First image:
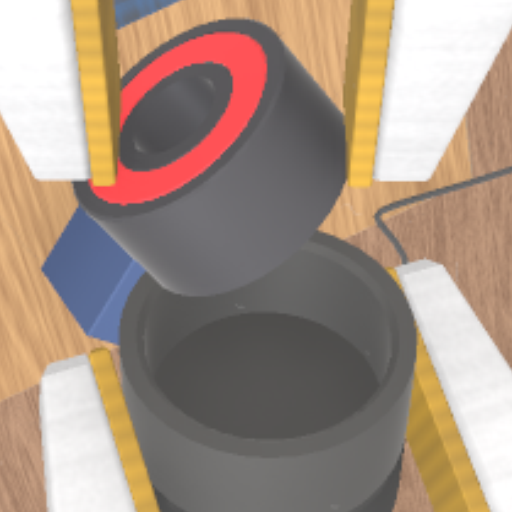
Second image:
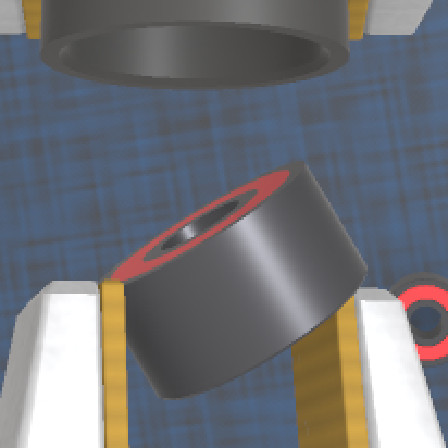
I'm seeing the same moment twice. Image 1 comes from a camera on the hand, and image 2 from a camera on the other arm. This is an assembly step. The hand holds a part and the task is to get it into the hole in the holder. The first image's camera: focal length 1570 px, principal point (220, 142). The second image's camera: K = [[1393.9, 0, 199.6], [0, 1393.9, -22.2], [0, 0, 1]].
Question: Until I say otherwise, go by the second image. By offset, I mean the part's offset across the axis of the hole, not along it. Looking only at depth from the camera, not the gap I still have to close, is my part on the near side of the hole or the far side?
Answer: It's on the far side.
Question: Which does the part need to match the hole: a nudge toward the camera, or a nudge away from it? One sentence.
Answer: It needs a nudge toward the camera.
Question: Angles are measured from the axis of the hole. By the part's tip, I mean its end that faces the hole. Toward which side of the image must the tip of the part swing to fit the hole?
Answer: Right
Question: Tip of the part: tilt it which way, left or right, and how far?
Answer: 31° to the right
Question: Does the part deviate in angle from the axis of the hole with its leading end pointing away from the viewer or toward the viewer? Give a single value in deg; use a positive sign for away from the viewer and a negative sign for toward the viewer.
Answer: -15
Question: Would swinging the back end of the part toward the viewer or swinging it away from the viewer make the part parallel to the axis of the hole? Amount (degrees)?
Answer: Toward, 15 deg
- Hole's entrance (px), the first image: (267, 332)
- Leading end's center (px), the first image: (245, 192)
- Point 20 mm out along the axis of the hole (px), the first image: (271, 189)
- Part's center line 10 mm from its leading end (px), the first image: (183, 125)
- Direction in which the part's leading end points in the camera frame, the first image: [0.56, 0.62, 0.55]
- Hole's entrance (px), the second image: (194, 59)
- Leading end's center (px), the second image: (200, 224)
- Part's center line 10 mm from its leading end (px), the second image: (254, 316)
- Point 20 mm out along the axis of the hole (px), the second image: (194, 276)
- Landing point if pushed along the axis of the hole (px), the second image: (200, 70)
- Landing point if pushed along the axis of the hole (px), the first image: (244, 296)
